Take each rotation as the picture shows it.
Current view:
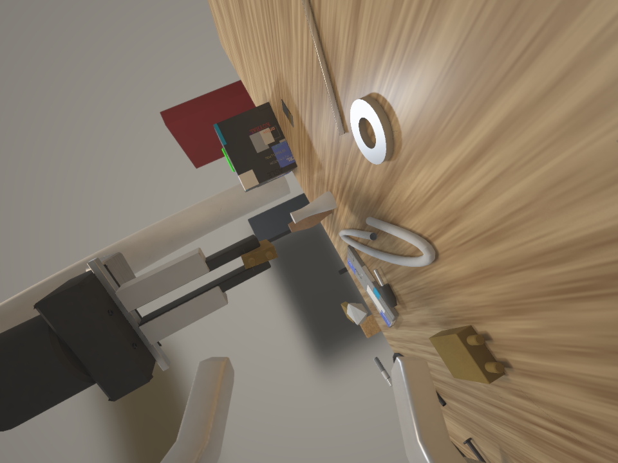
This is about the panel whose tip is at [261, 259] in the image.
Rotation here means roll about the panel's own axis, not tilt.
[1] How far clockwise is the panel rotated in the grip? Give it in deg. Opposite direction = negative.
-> +7
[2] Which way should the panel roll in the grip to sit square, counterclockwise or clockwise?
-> counterclockwise
